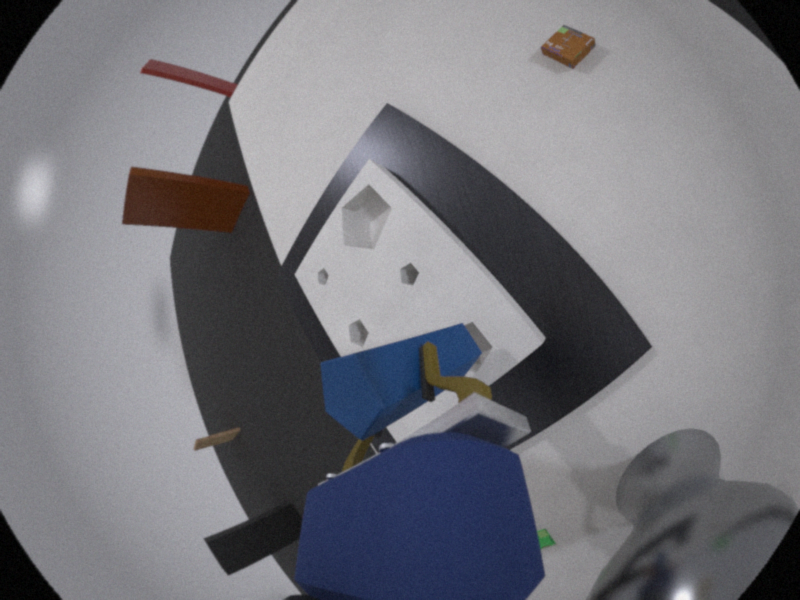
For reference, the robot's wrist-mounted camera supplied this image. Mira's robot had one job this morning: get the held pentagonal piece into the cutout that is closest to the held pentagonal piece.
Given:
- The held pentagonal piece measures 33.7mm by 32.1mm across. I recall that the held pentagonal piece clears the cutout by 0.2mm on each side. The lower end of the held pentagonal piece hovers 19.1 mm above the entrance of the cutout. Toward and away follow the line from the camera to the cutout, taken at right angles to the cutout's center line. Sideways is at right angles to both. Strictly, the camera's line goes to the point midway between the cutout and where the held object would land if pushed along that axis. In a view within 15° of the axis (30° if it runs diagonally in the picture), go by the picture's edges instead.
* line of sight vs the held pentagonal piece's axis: 29°
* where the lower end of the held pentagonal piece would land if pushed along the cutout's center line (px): (466, 344)
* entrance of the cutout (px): (466, 347)

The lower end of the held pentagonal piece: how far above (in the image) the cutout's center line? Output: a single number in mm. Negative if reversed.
1.9

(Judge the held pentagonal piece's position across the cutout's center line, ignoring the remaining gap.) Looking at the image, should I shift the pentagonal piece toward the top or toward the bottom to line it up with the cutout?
Shift it toward the bottom of the image.
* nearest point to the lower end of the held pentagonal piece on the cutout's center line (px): (455, 353)
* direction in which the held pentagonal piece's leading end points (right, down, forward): [0.60, -0.05, 0.79]

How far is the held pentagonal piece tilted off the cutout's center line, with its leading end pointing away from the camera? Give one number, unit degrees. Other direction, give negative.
-3

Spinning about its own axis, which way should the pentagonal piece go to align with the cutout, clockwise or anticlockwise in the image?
It should go anticlockwise.

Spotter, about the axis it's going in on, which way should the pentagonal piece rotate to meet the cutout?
Counterclockwise
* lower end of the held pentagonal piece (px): (455, 350)
